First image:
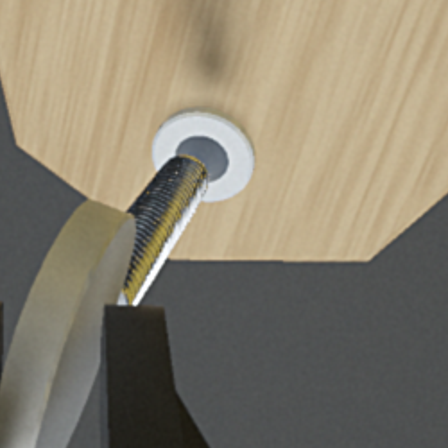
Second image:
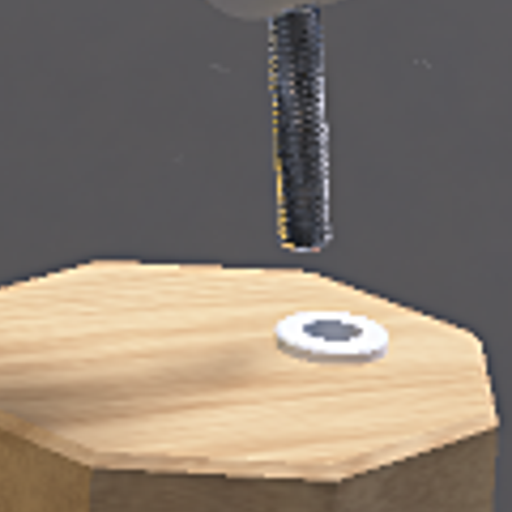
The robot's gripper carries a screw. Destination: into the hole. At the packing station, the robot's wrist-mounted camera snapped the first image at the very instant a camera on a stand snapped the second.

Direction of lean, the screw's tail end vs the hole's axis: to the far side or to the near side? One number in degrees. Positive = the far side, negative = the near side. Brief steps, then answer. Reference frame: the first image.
If it were straight, the screw would be seen about 34° from end-on
It's seen about 26° from end-on
Its tail end leans 34 - 26 = 8° to the near side, so its tip points to the far side
Final answer: -8
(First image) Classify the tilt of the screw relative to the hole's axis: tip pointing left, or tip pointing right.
right
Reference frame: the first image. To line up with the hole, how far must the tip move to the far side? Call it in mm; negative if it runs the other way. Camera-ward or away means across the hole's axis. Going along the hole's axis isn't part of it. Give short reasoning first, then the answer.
The first image: tip at (185, 177), hole at (201, 159)
The second image: tip at (305, 239), hole at (332, 330)
Let g be the gap along the axis, d the offset away from the first image's camera, and s the offset to the right in the first image
s ≈ -1.1 mm
In the first image it looks 2.6 mm out along the axis: 0.54 g + 0.84 d + 0.01 s = 2.6
In the second image it looks 10.0 mm out along the axis: 0.94 g + 0.13 d + 0.32 s = 10.0
Solving: g = 11.6 mm, d = -4.4 mm
Final answer: 4.4
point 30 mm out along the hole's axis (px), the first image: (146, 309)
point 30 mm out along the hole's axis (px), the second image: (346, 81)
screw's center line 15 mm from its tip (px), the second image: (299, 122)
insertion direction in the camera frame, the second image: [-0.03, 0.98, 0.21]
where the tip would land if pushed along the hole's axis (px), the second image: (299, 336)
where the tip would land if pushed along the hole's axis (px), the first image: (203, 128)
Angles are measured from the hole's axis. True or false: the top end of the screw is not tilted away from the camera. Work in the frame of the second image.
True
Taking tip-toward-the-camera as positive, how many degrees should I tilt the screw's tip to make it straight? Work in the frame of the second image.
9 degrees
